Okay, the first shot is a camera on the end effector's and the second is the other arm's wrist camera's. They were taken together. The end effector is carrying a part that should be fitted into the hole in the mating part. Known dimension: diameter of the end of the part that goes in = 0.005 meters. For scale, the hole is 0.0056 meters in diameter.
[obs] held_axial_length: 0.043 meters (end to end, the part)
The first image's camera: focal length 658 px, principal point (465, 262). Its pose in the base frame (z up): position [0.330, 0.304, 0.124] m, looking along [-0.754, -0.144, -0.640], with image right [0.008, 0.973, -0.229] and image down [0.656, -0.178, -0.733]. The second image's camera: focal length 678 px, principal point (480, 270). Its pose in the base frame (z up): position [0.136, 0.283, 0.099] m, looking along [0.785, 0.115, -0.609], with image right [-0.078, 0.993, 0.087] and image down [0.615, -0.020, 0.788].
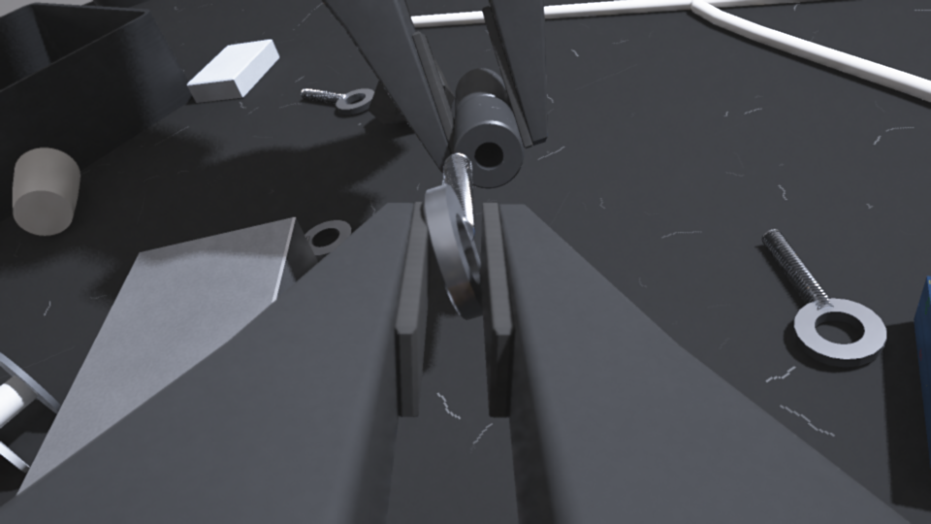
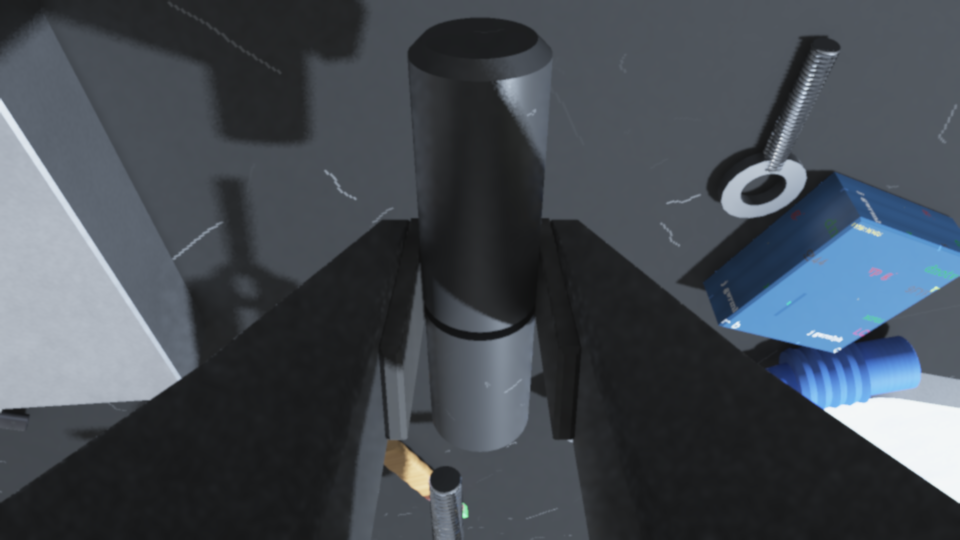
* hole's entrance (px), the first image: (488, 156)
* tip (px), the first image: (457, 166)
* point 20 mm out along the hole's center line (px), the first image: (493, 194)
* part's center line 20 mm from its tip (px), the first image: (457, 210)
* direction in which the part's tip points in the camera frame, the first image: [-0.01, -0.45, 0.89]
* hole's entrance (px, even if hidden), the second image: (479, 413)
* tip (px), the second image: (445, 479)
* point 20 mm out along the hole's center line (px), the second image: (479, 495)
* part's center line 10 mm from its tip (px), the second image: (447, 517)
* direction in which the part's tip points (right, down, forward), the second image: [0.00, -0.78, -0.62]
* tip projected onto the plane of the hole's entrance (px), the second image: (442, 433)
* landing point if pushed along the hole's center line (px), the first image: (457, 148)
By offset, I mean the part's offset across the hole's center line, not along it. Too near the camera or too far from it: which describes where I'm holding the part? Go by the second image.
Too near the camera.
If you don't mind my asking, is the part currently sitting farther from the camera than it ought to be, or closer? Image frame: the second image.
closer
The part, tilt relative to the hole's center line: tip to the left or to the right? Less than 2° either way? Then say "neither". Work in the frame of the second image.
neither
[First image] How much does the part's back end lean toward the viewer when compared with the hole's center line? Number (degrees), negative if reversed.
0.0
